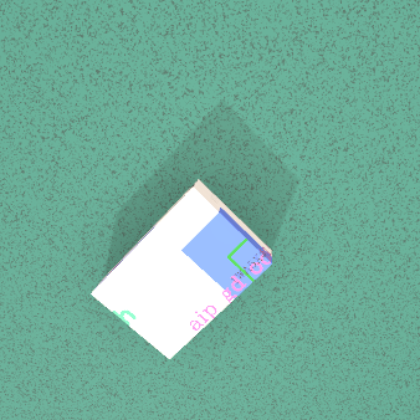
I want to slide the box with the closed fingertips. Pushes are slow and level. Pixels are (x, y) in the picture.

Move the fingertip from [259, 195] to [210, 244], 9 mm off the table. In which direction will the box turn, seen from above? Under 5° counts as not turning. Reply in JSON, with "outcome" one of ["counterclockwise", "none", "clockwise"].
{"outcome": "none"}
